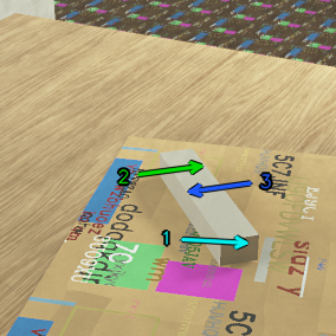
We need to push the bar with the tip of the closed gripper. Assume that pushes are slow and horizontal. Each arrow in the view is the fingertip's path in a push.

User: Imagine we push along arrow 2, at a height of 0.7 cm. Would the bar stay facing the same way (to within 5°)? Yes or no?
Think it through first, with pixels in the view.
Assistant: The push goes from [139, 174] to [200, 166].
In the view, it goes mostly right.
The center of mass is at [205, 202]. Projected to the push's height, it's at [204, 206].
The push's line passes above the center of mass.
Pushing right, above the center of mass, turns it clockwise.
Answer: No
